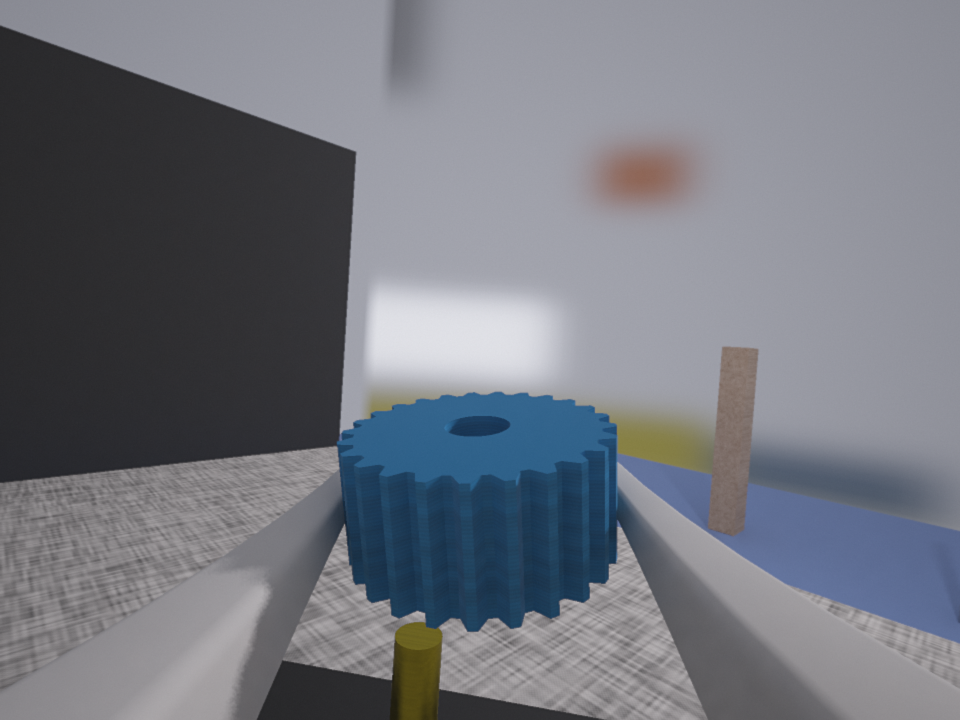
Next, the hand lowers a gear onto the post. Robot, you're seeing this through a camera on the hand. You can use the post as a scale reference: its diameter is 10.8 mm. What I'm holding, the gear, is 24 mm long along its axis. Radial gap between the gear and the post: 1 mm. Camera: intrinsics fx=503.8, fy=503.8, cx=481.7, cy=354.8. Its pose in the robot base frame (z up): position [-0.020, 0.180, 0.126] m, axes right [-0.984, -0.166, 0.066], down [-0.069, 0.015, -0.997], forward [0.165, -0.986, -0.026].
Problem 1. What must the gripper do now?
Tilt the gear's top 7° right and 8° away from the camera, pivoting on its bottom. Shift the gear 12.3 mm left and 11.8 mm away from the camera. Then guide it straight on.

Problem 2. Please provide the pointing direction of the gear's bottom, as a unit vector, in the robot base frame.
[-0.08, -0.17, -0.98]

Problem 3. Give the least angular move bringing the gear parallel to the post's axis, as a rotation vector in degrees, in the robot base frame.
[10, -5, 0]

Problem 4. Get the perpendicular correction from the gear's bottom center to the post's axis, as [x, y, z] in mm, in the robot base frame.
[14.4, -9.1, 0.0]

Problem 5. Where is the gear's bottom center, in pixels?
(483, 538)

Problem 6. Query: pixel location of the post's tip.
(418, 635)

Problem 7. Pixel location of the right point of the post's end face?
(442, 636)

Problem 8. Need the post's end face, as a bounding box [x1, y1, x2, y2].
[394, 621, 442, 649]

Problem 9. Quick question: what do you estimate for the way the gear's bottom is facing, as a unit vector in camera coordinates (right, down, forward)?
[0.05, 0.98, 0.18]

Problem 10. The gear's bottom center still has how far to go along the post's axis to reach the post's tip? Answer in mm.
27.3 mm

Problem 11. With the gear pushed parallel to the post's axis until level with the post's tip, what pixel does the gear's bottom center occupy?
(474, 671)

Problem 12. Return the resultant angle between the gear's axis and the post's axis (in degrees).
11°
